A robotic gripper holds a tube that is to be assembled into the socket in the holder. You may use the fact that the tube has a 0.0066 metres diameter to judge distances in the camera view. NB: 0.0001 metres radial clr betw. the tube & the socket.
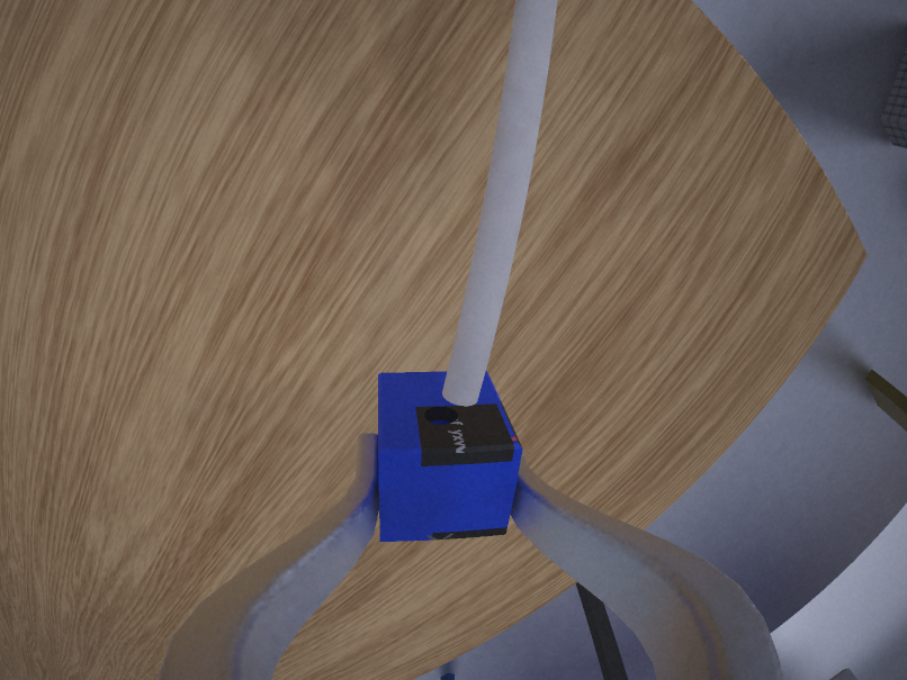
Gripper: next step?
Tilt the tube's tail end 9 deg to the left, pivoting on its tip. Shift the tube 3.3 mm to the left and 5.6 mm away from the viewer. Then push it straight in.
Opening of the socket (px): (441, 415)
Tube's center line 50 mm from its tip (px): (520, 110)
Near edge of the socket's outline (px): (440, 424)
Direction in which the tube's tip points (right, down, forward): [-0.15, 0.94, 0.31]
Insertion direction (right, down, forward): [0.01, 0.95, 0.30]
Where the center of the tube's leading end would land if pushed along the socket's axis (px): (457, 431)
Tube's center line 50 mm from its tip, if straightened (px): (469, 104)
